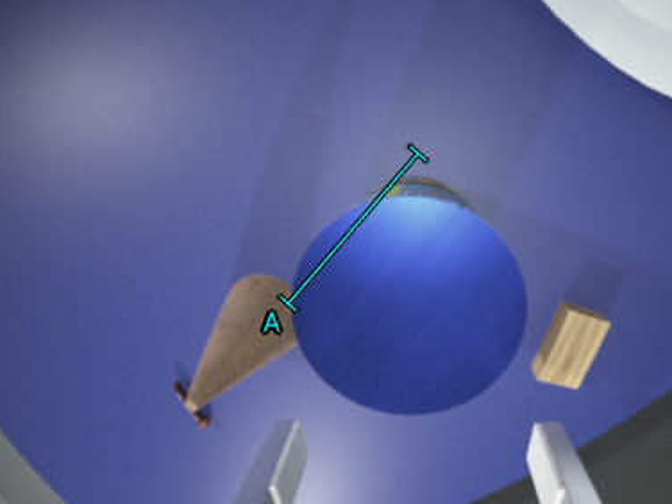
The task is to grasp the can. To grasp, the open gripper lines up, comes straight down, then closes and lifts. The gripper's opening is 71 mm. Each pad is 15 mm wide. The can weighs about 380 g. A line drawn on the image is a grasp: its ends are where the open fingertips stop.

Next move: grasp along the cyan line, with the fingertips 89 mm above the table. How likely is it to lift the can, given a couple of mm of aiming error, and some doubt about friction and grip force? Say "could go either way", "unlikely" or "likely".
unlikely
